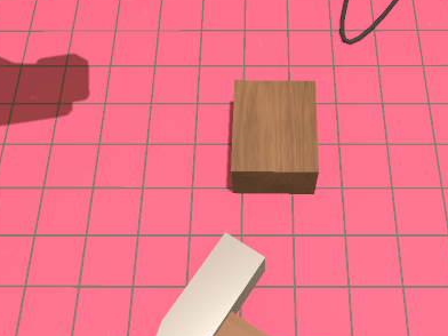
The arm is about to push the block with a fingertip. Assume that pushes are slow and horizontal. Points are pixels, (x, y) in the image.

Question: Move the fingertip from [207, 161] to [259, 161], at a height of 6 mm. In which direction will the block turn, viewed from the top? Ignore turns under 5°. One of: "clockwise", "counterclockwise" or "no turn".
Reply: counterclockwise
